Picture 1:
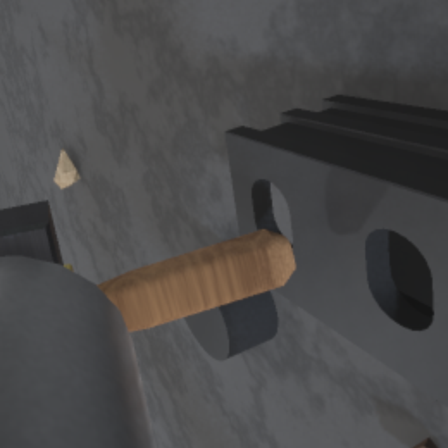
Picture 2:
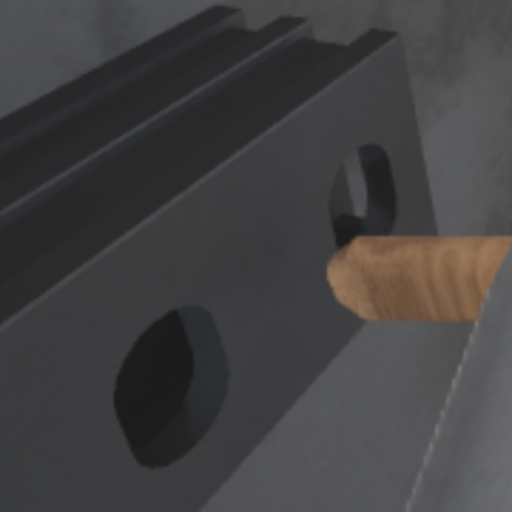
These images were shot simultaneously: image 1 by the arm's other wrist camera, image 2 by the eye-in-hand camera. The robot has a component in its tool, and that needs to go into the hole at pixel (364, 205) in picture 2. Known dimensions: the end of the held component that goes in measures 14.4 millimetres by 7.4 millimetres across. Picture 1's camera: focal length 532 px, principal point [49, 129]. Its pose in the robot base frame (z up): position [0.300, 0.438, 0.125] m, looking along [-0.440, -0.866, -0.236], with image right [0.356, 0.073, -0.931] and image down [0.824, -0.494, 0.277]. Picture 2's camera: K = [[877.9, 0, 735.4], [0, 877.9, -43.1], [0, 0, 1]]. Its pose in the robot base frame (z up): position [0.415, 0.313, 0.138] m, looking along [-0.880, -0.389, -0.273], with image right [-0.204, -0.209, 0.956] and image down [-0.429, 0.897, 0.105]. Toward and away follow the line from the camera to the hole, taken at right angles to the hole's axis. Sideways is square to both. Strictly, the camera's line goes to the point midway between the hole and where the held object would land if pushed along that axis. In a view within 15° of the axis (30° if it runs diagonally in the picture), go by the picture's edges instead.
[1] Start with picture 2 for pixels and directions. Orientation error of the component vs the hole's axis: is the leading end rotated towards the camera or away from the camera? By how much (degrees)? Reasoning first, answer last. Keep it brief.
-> If it were straight, the component would be seen about 55° from end-on
It's seen about 60° from end-on
Its back end leans 60 - 55 = 5° away from the camera, so its leading end points towards the camera
=> Towards, 5 degrees

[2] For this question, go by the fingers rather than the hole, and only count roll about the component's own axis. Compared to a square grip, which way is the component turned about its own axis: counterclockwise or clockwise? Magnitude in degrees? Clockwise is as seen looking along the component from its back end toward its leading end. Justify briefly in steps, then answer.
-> Across its leading end, its midline runs from [333, 289] to [346, 266]
Square in the fingers, that would run from [332, 287] to [347, 268]
So it's rolled about 11° counterclockwise
=> Counterclockwise, 11 degrees

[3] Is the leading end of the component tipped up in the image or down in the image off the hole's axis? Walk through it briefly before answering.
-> Leading end at [340, 277]
20 mm back along its center line: [466, 278]
If it were straight, that would be at [454, 305]
The difference has a component of 29.1 px up in the image
At about 7.45 px/mm, that's 29.1 / 7.45 = 3.9 mm
Its back end leans asin(3.9 / 20) = 11° that way, so its leading end points down in the image
=> Down

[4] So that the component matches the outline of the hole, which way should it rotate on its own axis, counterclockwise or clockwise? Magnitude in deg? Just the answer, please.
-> Clockwise, 7 degrees

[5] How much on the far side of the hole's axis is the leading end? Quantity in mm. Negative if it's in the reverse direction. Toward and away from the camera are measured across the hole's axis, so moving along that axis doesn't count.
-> -11.1
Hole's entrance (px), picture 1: [271, 217]
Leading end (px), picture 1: [288, 252]
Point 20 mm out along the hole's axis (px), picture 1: [208, 241]
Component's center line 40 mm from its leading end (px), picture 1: [130, 302]
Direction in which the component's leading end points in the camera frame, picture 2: [-0.99, 0.04, 0.11]
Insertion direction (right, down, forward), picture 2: [-0.96, -0.10, 0.27]
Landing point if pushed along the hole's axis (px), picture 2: [296, 267]
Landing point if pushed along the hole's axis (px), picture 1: [315, 241]

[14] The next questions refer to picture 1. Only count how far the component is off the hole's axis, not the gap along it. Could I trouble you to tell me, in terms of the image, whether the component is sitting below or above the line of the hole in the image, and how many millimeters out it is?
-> Below, 9.4 mm
